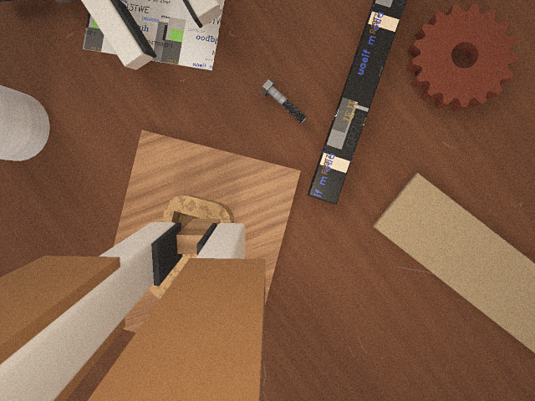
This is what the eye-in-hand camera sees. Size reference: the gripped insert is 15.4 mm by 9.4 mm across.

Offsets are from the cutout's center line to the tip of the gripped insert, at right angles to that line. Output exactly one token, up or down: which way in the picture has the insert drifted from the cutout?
down

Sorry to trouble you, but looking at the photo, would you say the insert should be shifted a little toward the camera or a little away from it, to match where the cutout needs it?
away

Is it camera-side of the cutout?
Yes.

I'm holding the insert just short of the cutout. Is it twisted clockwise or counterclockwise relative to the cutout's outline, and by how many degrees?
Counterclockwise, 14 degrees.

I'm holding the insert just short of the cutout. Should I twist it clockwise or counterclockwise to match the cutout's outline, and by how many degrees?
Clockwise, 14 degrees.

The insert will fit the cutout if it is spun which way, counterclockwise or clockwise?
clockwise

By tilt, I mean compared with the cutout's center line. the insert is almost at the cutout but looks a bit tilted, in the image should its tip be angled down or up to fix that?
its tip should be angled down.

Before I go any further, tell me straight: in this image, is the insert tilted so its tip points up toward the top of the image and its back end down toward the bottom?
Yes
